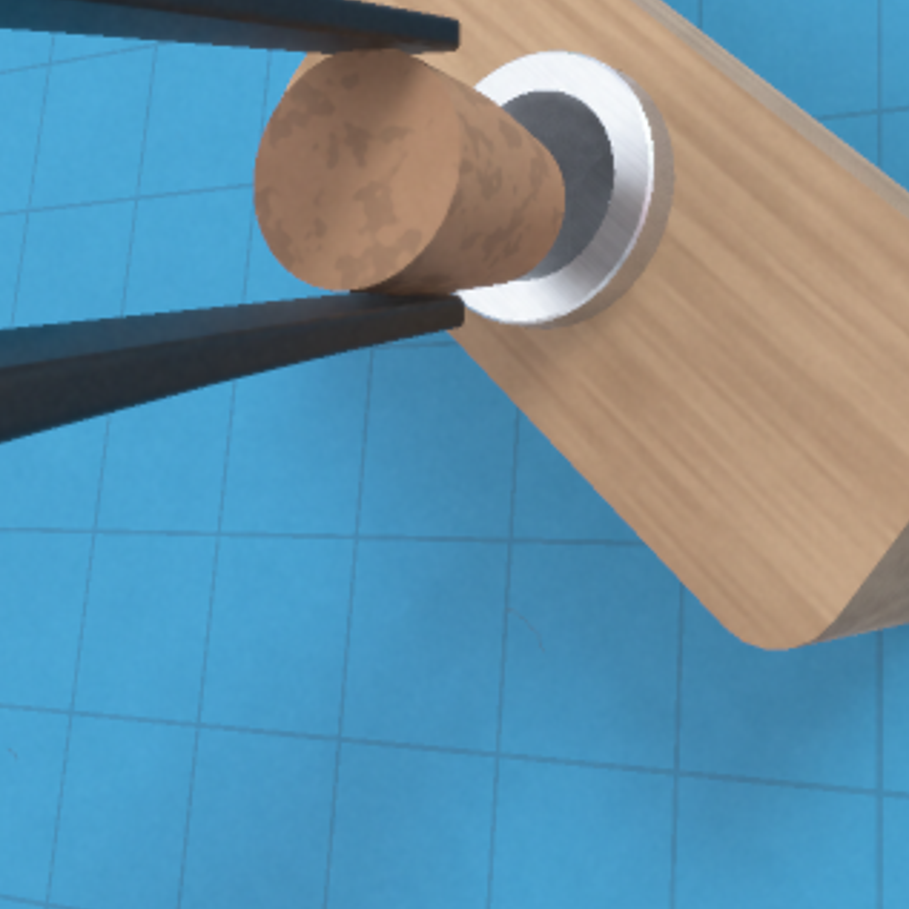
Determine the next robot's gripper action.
Swing the gripped component's back end 5° to the far side, pivoting on its leading end. Shift the gripped component 3.8 mm toward the top of the picture and 3.8 mm to the far side. Then push it straight in.
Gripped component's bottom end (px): [495, 207]
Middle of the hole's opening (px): [531, 184]
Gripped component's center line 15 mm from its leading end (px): [411, 182]
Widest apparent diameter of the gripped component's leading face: 158 px
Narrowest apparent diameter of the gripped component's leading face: 132 px
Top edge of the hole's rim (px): [562, 91]
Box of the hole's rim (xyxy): [454, 90, 614, 281]
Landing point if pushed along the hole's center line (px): [546, 222]
